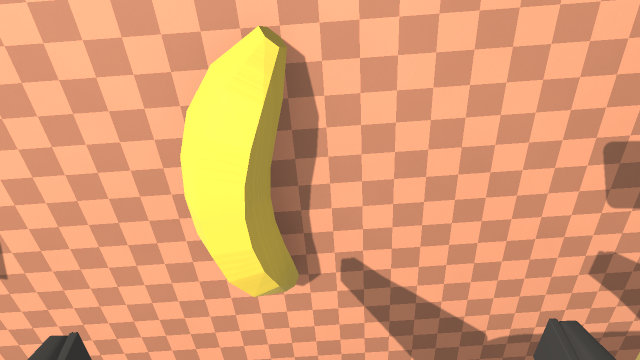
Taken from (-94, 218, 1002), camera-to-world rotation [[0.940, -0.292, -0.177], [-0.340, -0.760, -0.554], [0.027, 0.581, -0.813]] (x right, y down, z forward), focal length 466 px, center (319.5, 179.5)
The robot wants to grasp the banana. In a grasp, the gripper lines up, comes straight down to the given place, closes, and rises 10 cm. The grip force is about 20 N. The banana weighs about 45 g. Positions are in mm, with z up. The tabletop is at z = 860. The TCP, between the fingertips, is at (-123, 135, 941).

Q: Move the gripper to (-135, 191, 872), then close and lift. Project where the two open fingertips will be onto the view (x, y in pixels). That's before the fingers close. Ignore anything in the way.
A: (20, 25) and (378, 18)

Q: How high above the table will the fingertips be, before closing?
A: 12 mm

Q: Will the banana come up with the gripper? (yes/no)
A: no

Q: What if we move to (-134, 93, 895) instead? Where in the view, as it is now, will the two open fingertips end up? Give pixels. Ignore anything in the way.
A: (185, 308) and (464, 300)

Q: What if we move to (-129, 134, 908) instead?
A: (117, 251) and (472, 242)

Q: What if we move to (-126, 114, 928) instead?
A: (148, 353) and (516, 342)

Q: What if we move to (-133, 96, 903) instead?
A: (177, 323) and (472, 315)
